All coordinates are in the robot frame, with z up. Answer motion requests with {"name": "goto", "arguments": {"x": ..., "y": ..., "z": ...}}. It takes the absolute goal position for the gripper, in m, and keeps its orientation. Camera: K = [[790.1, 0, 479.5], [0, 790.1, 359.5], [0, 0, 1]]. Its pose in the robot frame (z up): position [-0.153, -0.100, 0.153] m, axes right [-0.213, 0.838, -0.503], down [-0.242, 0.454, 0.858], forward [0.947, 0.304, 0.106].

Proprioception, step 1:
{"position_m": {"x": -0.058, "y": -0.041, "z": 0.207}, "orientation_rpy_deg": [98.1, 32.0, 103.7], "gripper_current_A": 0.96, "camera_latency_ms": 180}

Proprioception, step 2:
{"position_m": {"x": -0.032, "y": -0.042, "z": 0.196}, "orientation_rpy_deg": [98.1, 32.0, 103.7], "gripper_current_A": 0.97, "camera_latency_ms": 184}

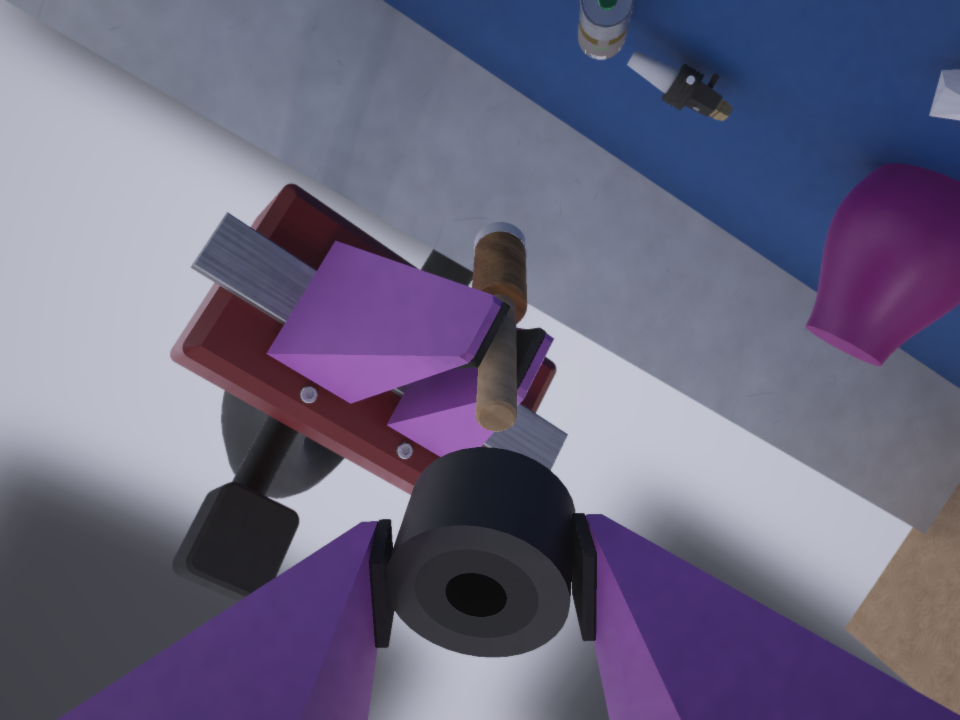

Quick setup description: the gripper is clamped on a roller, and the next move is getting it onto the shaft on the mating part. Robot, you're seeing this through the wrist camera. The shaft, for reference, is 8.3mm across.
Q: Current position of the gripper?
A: {"x": -0.032, "y": -0.042, "z": 0.196}
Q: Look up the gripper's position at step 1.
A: {"x": -0.058, "y": -0.041, "z": 0.207}
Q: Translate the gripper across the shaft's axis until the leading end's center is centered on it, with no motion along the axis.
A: {"name": "goto", "arguments": {"x": -0.033, "y": -0.043, "z": 0.194}}
